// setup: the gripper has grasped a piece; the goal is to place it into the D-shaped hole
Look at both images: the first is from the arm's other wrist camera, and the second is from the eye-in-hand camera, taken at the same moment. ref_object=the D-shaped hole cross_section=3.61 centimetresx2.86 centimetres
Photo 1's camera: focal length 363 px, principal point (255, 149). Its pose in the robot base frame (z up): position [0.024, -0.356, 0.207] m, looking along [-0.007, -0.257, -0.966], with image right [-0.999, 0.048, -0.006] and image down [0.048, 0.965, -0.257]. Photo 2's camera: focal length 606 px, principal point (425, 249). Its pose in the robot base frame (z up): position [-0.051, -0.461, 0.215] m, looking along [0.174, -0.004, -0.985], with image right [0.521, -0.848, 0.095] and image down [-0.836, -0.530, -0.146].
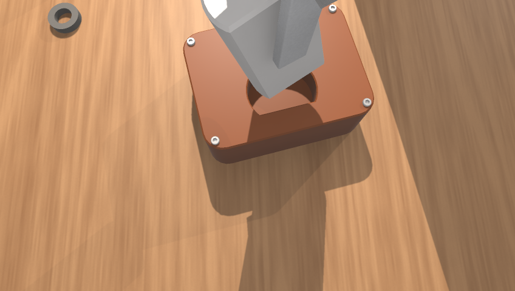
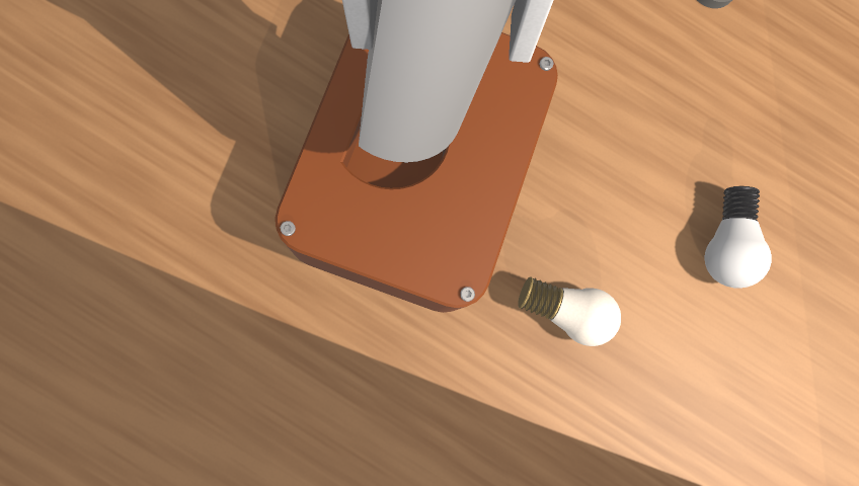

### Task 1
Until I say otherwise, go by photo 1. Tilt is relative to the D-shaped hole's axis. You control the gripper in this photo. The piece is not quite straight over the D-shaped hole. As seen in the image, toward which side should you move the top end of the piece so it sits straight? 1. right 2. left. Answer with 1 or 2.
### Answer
1
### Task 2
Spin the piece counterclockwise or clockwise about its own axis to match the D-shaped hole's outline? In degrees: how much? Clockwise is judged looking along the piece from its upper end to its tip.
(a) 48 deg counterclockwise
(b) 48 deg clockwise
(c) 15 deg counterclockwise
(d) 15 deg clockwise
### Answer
d
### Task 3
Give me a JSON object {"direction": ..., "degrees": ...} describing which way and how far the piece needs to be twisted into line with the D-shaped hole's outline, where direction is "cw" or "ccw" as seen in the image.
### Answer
{"direction": "cw", "degrees": 15}
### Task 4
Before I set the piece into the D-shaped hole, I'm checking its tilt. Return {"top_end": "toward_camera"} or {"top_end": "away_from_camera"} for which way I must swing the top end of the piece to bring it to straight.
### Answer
{"top_end": "away_from_camera"}
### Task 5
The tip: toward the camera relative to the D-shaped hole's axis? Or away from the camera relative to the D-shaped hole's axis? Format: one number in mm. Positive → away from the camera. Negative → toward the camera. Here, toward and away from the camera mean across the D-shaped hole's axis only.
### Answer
+2
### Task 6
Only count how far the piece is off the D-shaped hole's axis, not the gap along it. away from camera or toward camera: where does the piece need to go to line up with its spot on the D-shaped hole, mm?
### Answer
toward camera, 2 mm
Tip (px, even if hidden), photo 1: (285, 65)
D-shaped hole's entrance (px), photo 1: (281, 89)
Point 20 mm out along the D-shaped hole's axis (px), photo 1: (284, 71)
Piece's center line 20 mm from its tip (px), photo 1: (277, 45)
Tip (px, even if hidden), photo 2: (398, 108)
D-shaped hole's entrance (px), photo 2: (391, 131)
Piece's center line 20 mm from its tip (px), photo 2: (410, 61)
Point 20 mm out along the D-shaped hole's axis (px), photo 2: (394, 106)
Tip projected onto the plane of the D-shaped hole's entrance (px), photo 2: (395, 135)
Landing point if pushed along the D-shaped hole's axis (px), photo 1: (282, 86)
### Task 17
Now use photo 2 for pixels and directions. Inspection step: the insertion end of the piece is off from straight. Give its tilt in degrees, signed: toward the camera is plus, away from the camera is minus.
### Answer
13°
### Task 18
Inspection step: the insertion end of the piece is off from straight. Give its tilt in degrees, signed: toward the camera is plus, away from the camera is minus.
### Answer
13°
